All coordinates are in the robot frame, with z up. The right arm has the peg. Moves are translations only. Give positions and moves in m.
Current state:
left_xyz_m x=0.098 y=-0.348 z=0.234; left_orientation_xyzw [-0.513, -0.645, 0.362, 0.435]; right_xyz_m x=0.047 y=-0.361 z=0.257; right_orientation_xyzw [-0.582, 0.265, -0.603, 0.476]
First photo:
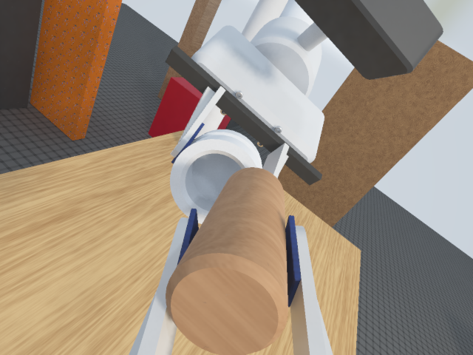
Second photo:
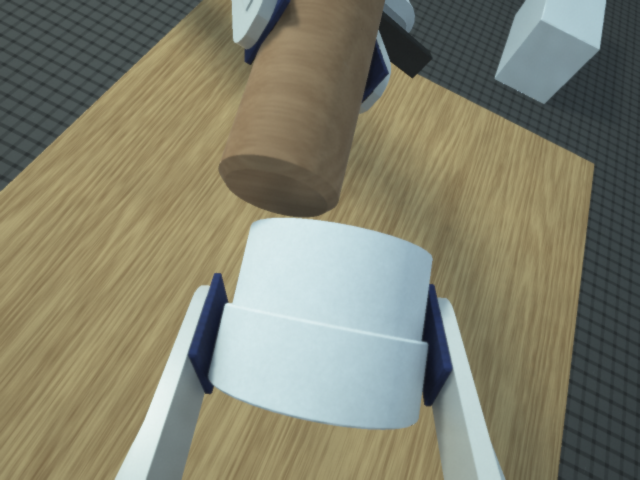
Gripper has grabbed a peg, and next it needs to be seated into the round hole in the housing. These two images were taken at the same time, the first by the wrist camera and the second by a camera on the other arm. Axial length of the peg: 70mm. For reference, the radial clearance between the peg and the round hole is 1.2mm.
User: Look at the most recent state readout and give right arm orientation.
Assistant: [-0.582, 0.265, -0.603, 0.476]

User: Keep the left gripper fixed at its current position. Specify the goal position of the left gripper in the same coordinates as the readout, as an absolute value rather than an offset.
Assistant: x=0.098 y=-0.348 z=0.234
